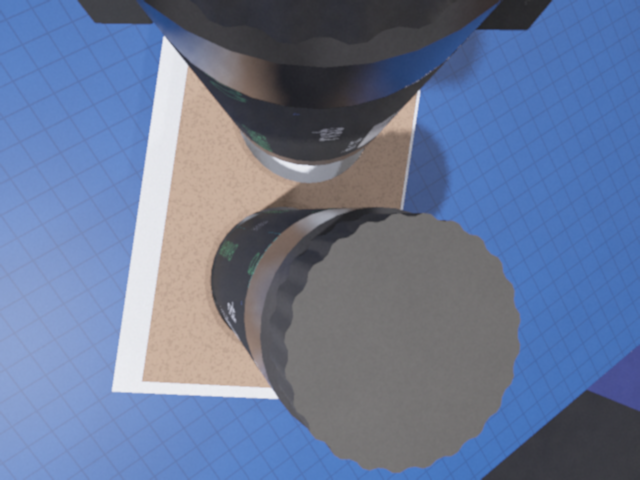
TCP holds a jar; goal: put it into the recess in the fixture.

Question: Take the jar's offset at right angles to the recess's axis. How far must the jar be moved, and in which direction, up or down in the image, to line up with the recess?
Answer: 1 mm down
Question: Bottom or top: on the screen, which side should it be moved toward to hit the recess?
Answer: bottom
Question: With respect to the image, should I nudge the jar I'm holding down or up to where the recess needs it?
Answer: down
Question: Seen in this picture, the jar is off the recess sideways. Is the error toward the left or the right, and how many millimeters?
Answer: Toward the left, 10 mm
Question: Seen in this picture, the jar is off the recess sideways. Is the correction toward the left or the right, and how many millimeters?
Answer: Toward the right, 10 mm
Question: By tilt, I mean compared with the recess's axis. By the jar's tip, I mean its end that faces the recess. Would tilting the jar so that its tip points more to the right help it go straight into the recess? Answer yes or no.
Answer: no
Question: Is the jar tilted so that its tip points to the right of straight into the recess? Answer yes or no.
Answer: yes
